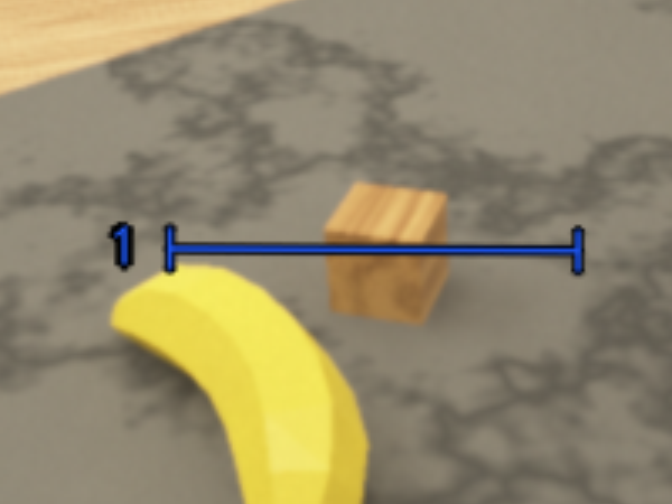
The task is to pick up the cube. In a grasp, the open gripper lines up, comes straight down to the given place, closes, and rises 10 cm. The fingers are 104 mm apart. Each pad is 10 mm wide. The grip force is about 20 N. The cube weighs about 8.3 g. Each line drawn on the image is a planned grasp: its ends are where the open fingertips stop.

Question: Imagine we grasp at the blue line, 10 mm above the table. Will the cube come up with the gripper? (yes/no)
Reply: yes
